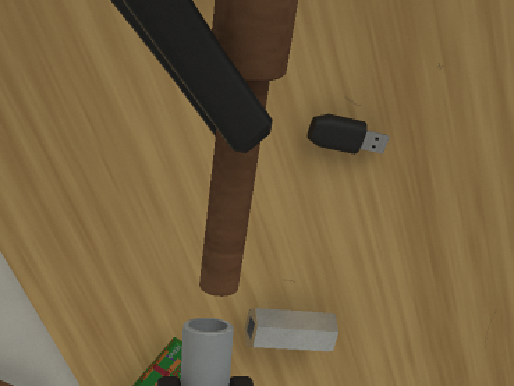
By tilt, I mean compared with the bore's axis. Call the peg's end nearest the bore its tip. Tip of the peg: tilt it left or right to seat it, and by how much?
Right by 3°
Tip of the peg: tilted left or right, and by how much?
Left by 3°
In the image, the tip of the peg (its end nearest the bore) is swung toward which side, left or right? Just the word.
left
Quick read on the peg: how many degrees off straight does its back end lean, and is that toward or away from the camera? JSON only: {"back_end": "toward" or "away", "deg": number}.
{"back_end": "toward", "deg": 15}
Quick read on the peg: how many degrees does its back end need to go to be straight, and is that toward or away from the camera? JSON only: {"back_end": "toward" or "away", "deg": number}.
{"back_end": "away", "deg": 15}
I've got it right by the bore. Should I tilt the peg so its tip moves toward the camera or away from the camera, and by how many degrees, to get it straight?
Tip toward the camera, 15°
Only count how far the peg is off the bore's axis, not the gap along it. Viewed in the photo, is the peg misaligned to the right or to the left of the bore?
Right
